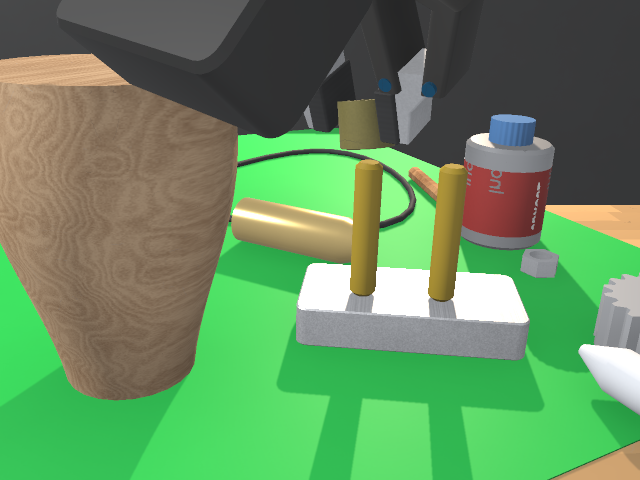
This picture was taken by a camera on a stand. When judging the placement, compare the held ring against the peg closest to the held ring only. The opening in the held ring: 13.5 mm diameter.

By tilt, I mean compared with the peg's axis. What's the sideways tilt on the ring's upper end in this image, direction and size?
Left, 5.9°

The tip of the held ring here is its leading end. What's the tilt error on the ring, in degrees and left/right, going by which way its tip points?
5.9° right

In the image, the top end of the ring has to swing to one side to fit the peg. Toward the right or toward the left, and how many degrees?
Toward the right, 5.9°

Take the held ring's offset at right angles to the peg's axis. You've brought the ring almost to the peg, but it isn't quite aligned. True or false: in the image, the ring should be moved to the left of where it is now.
False

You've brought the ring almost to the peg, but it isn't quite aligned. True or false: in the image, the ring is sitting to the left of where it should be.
True

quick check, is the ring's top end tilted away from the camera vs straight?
yes

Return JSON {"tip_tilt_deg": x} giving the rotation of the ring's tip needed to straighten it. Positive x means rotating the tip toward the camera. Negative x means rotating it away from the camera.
{"tip_tilt_deg": -8.5}
